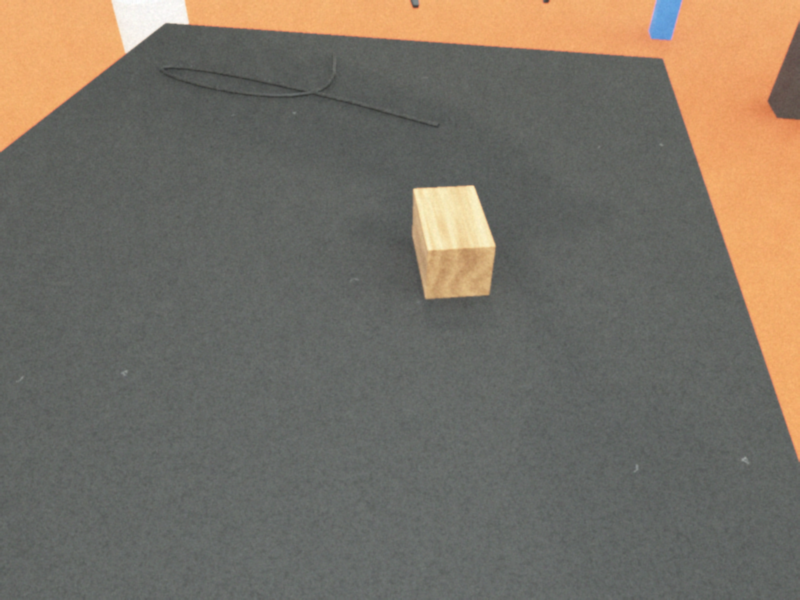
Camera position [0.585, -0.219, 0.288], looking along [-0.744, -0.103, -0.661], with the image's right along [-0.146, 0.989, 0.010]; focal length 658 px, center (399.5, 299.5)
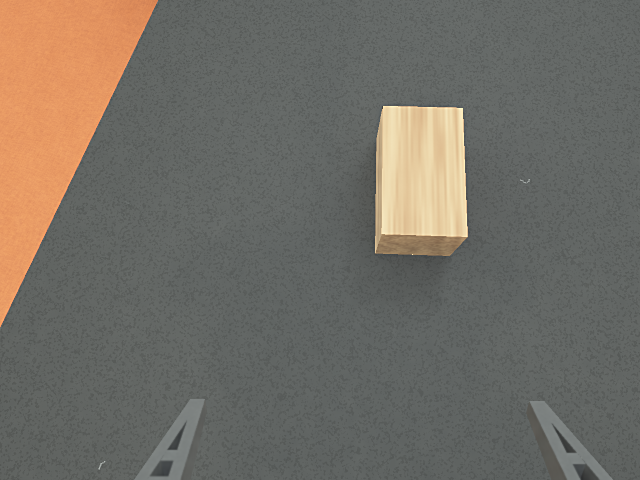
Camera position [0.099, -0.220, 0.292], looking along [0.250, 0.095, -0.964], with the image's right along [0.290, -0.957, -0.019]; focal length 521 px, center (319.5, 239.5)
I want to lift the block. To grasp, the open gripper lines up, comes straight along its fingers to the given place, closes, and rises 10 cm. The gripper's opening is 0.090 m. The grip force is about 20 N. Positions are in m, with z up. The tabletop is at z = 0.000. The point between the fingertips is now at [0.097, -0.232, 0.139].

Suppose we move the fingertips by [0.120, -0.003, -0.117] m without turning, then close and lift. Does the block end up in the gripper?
Yes
